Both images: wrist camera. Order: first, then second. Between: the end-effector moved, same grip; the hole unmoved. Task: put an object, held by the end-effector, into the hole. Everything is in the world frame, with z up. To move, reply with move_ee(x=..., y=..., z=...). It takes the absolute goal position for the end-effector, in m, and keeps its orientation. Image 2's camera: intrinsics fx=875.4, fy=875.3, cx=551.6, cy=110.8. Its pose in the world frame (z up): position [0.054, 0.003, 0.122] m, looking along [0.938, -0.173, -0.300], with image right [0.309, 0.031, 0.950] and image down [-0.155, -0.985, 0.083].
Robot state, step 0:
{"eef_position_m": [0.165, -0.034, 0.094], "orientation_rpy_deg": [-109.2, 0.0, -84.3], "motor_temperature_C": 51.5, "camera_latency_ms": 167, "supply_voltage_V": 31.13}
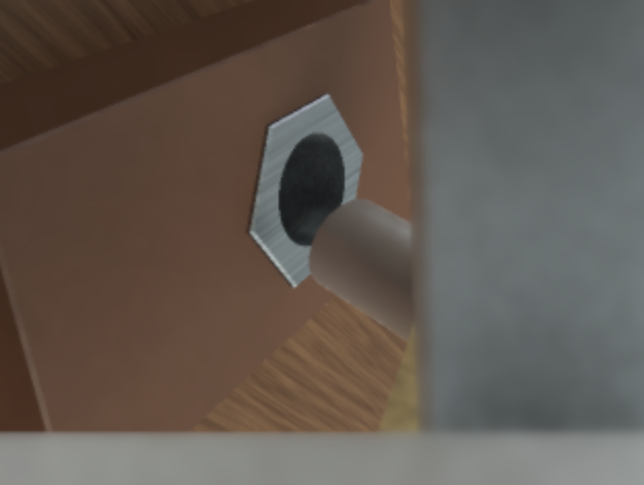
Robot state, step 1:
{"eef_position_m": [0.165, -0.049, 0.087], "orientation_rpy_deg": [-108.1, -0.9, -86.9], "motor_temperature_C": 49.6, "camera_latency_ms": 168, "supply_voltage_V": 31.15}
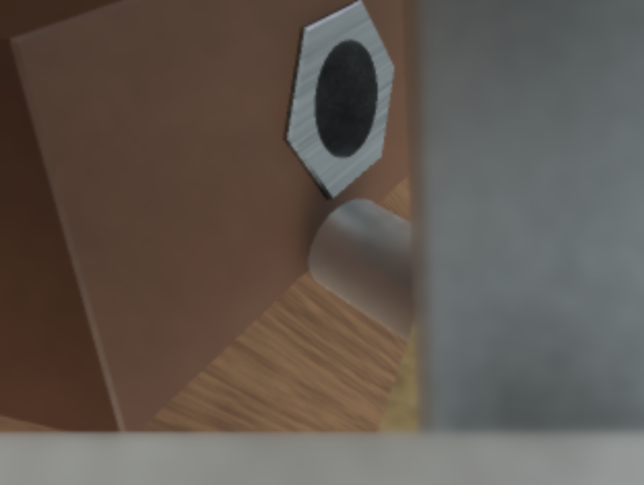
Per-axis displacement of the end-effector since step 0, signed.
[0.000, -0.015, -0.007]
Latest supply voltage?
31.15 V
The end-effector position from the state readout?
[0.165, -0.049, 0.087]
